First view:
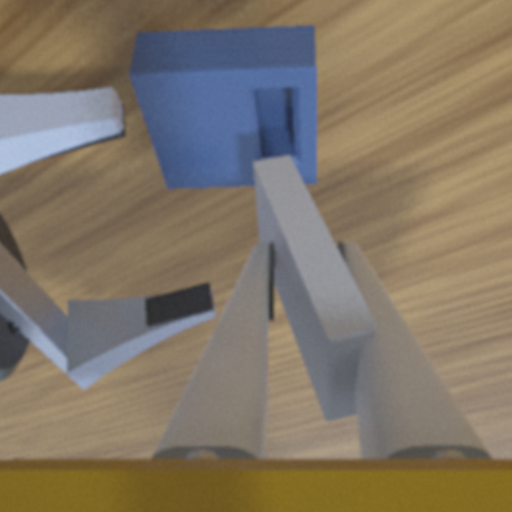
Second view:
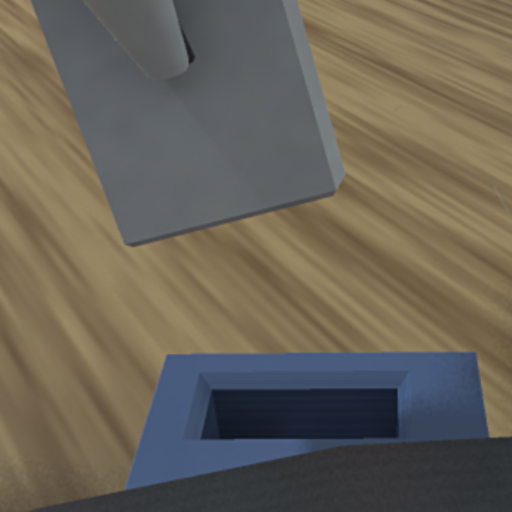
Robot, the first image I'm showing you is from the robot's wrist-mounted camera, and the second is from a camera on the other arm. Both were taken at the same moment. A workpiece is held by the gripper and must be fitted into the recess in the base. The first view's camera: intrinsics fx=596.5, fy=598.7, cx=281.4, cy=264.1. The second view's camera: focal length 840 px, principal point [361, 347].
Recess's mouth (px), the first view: [275, 129]
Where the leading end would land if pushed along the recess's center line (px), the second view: [261, 404]
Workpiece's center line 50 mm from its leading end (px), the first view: [330, 332]
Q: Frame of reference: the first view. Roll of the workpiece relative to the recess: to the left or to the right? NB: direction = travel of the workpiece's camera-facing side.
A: Right
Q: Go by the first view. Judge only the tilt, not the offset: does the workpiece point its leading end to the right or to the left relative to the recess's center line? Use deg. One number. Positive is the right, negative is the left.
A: -15
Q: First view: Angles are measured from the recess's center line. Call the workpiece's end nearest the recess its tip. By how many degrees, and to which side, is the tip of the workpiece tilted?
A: 15° to the left
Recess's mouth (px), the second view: [301, 403]
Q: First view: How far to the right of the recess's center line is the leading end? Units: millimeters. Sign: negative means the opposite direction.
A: -0.5
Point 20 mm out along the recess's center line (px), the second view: [292, 296]
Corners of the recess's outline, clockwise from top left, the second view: [210, 380], [397, 378], [399, 429], [198, 430]
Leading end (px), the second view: [238, 214]
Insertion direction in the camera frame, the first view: [0.00, -0.85, 0.52]
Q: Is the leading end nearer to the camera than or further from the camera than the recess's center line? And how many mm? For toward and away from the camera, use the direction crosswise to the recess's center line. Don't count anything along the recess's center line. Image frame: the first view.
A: Nearer, 6.1 mm
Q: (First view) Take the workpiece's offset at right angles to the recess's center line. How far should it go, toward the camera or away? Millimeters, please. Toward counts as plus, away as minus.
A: -6.1 mm
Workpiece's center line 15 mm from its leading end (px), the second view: [200, 98]
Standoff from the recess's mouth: 33.0 mm
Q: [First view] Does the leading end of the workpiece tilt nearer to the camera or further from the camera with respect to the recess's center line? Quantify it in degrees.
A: Further, 16°
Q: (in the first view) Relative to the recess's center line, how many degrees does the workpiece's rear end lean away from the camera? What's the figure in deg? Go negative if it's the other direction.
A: -16
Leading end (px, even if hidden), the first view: [273, 200]
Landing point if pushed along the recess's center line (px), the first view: [274, 115]
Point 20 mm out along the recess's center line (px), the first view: [275, 178]
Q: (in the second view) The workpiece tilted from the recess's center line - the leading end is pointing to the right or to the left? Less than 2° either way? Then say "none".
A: Right
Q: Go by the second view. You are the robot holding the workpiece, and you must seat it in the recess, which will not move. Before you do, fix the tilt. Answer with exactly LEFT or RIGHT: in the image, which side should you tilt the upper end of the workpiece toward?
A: RIGHT
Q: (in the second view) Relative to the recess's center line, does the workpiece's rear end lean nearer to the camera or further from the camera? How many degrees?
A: Further, 18°
